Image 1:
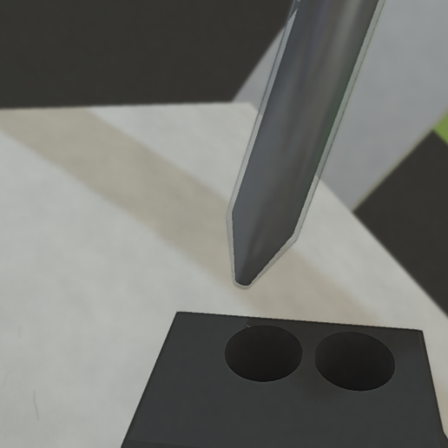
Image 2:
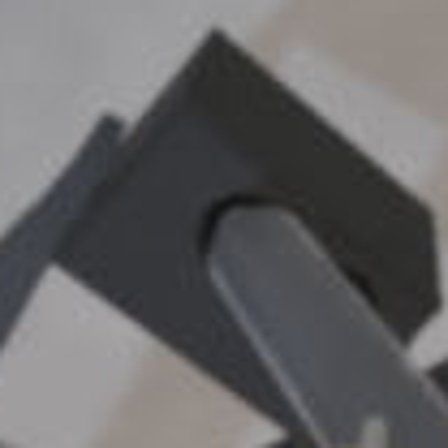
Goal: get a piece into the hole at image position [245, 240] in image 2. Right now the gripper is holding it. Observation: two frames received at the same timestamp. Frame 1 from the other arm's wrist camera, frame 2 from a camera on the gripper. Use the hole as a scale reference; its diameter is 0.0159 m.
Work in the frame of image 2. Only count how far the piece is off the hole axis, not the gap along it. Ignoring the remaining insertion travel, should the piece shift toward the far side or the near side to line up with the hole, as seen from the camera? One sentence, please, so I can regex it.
It should shift toward the far side.

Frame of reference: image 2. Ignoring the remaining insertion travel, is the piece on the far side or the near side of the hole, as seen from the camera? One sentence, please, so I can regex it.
It is on the near side.

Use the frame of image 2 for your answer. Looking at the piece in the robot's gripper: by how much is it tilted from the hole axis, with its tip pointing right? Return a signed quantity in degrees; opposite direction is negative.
-21

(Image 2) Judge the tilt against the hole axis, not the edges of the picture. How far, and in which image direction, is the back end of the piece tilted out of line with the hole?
21° to the right

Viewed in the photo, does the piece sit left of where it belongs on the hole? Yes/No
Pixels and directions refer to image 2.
Yes

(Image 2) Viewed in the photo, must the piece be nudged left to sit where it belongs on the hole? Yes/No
No

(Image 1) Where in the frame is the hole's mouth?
[263, 351]

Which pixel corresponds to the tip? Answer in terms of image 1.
[241, 284]

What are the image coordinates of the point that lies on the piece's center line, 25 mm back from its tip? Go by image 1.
[280, 172]

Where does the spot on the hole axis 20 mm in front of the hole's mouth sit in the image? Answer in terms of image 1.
[261, 270]

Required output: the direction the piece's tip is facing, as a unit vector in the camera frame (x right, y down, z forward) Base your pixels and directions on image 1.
[-0.30, 0.91, 0.29]

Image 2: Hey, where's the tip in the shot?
[235, 221]

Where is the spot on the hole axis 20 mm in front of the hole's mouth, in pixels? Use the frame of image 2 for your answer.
[233, 288]

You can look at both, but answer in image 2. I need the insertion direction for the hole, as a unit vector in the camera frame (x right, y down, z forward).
[-0.07, -0.50, 0.86]

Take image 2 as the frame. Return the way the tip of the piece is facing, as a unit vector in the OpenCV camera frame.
[-0.41, -0.51, 0.75]

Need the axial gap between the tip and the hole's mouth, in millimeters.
12

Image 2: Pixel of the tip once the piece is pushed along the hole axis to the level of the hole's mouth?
[241, 195]

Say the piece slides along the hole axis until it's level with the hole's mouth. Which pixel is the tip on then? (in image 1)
[243, 330]
